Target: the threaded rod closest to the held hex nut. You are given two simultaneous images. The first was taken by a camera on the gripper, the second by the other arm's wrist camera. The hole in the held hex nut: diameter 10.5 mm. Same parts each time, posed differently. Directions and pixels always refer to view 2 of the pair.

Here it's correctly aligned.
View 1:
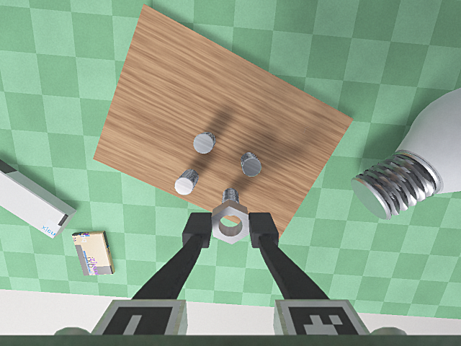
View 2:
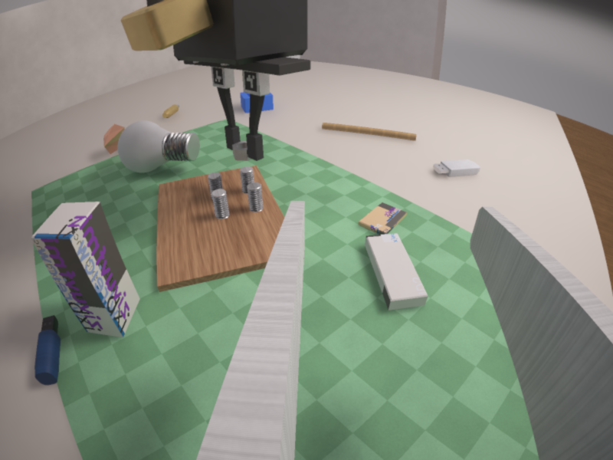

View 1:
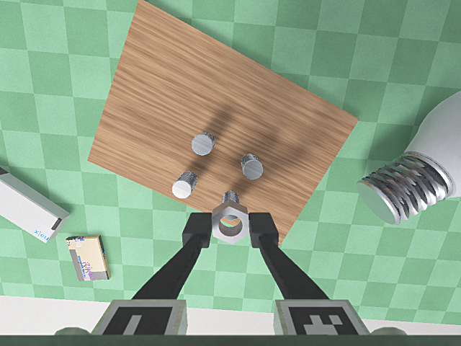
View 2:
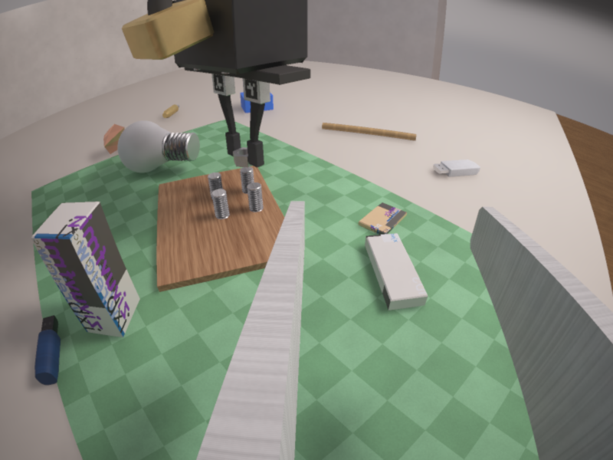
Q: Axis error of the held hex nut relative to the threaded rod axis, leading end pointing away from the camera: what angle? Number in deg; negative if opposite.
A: 0
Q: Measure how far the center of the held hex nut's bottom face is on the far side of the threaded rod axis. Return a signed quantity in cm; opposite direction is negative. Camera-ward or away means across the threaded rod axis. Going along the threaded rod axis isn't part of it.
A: 0.0
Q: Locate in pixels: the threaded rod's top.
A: [246, 169]
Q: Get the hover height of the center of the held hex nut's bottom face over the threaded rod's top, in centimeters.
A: 0.6 cm

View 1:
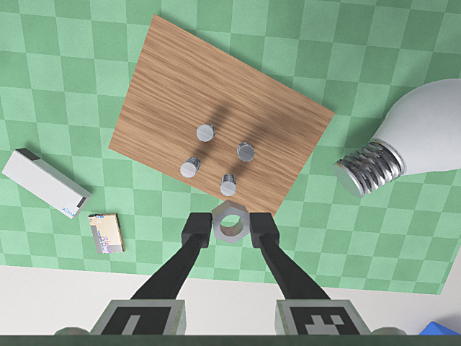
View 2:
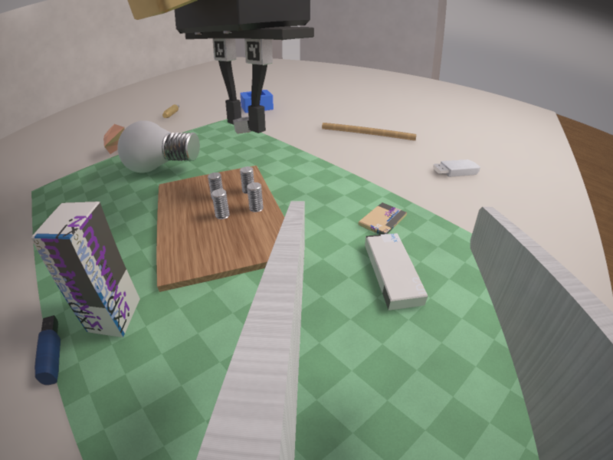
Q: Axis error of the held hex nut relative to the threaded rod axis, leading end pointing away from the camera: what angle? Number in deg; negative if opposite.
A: -8
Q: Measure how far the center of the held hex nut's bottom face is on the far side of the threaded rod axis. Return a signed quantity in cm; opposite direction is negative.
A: 0.3
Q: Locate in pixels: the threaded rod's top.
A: [246, 169]
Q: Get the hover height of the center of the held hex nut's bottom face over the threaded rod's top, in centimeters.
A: 2.9 cm

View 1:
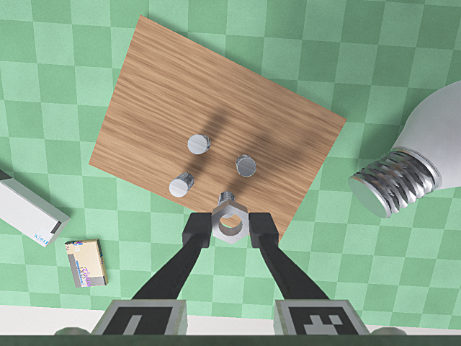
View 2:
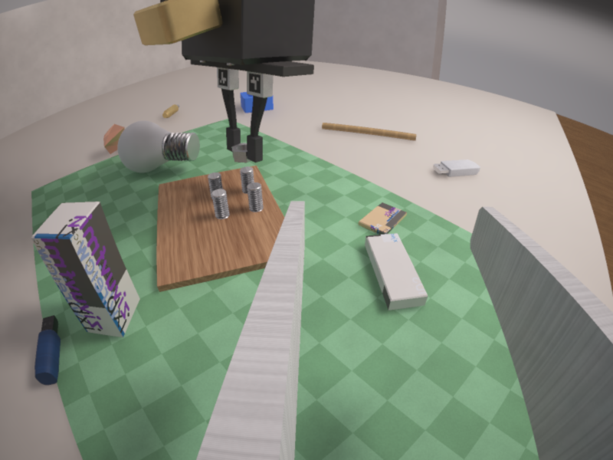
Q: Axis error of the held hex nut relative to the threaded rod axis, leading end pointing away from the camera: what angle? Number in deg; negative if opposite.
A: 0
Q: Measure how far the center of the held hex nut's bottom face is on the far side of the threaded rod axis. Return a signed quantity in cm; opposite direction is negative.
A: 0.2
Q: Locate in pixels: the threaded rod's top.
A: [246, 169]
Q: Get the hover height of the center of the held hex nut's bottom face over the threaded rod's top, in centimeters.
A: 0.8 cm

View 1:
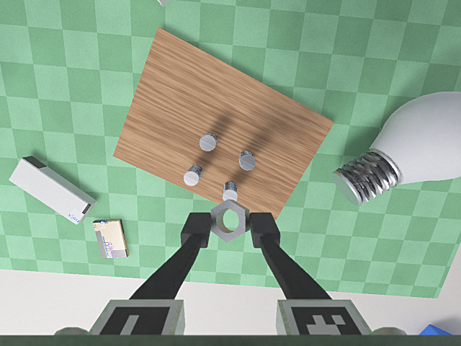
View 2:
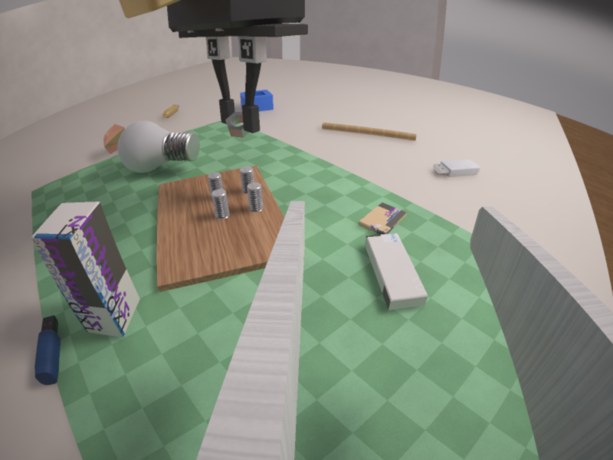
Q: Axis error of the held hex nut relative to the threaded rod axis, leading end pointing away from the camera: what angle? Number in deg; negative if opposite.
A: 29
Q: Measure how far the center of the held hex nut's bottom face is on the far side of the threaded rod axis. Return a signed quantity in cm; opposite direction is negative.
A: 0.1
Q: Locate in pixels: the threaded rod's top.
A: [246, 169]
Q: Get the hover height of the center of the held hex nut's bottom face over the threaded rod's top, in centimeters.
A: 3.2 cm
